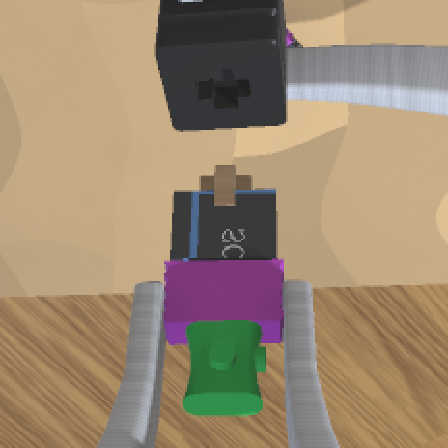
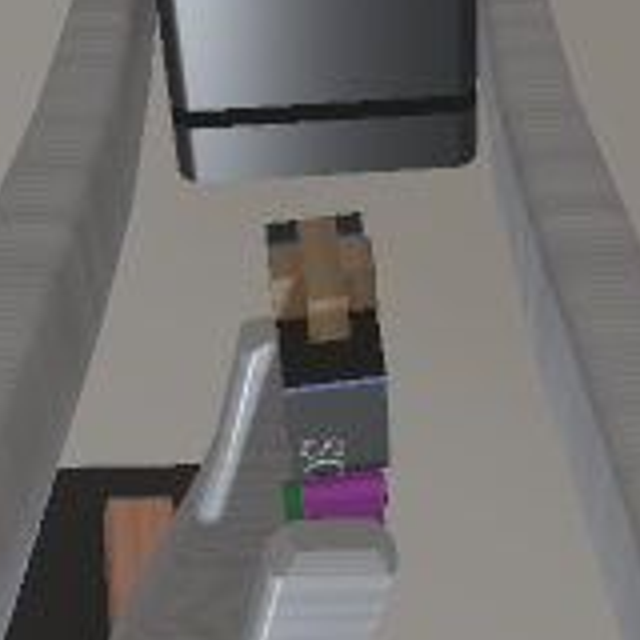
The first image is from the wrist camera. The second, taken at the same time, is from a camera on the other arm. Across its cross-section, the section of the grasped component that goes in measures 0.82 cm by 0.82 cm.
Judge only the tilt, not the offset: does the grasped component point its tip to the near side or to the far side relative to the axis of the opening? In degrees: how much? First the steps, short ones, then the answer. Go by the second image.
Tip at (321, 257)
30 mm back along its center line: (335, 468)
If it were straight, that would be at (335, 462)
The difference has a component of 6.3 px to the near side
At about 10.4 px/mm, that's 6.3 / 10.4 = 0.6 mm
Its rear end leans asin(0.6 / 30) = 1° that way, so its tip points to the far side
So: far side, 1°
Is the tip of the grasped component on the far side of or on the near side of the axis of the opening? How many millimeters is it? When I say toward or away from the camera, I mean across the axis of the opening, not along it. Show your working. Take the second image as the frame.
The second image: tip at (321, 257), opening at (322, 63)
The first image: tip at (226, 180), opening at (223, 89)
Let g be the gap along the axis, d the offset away from the second image's camera, and s the offset to the right in the second image
s ≈ -1.1 mm
In the second image it looks 15.0 mm out along the axis: 0.65 g - 0.76 d = 15.0
In the first image it looks 1.2 mm across the axis (right is positive): -0.99 d + 0.14 s = 1.2
Solving: g = 21.5 mm, d = -1.4 mm
So: near side, 1.4 mm
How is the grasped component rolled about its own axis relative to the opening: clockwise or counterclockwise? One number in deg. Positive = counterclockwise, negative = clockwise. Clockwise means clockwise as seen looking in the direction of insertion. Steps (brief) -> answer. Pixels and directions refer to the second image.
Across its tip, its midline runs from (271, 263) to (370, 251)
Matched to the opening, that would run from (271, 260) to (370, 254)
So it's rolled about 4° clockwise
So: -4
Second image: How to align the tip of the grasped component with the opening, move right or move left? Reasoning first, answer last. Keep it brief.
Tip at (321, 257), opening at (322, 63)
Gap along the axis ≈ 21.5 mm
Pushed straight in, it lands at (308, 78)
Its miss has a component of 15.1 px left
Scale that way ≈ 13.81 px/mm
Offset = 15.1 / 13.81 = 1.1 mm
So: right
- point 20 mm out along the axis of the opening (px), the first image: (219, 178)
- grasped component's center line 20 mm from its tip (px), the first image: (224, 284)
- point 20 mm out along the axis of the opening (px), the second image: (333, 230)
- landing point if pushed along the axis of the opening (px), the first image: (230, 84)
